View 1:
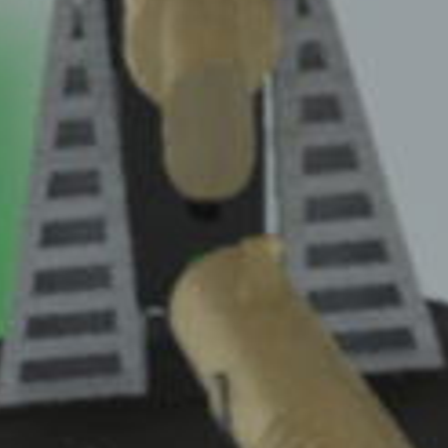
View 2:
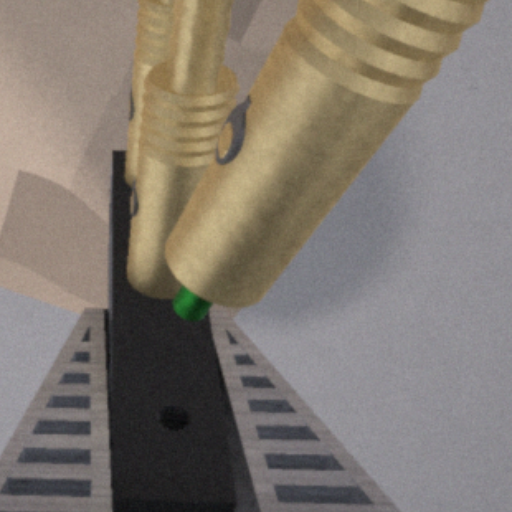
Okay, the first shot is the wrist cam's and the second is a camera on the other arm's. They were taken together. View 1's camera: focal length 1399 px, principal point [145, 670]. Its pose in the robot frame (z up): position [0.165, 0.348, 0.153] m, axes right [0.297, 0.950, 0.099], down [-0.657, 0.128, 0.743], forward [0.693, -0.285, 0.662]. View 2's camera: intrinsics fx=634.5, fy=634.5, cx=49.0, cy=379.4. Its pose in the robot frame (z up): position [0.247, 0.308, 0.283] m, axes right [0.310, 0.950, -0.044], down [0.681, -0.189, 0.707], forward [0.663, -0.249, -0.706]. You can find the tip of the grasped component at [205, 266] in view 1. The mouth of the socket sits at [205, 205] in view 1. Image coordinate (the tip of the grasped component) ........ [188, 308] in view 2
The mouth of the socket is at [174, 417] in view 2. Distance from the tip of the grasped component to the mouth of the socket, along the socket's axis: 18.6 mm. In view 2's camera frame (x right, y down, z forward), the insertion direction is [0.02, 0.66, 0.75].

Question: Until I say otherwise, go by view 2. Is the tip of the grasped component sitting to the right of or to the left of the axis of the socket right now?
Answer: left
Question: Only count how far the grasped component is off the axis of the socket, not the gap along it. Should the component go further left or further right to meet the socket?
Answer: right
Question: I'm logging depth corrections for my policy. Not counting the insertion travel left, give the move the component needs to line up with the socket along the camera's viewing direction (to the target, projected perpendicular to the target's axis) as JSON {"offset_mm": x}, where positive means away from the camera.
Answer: {"offset_mm": -3}
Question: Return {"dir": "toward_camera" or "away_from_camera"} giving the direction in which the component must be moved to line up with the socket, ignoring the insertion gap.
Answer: {"dir": "toward_camera"}
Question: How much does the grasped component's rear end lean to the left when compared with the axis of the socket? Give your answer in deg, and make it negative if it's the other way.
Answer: -17
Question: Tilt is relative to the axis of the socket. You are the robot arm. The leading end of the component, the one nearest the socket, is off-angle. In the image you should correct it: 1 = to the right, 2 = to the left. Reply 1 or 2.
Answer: 1
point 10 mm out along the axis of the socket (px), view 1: [208, 248]
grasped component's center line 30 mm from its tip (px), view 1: [311, 432]
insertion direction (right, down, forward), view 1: [0.00, -0.71, 0.70]
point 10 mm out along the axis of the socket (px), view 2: [183, 371]
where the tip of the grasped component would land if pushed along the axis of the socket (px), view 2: [169, 403]
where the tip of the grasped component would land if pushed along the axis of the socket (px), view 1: [200, 184]
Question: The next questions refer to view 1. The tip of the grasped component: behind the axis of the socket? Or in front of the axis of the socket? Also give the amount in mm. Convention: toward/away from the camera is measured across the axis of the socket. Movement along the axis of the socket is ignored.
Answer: in front, 3 mm
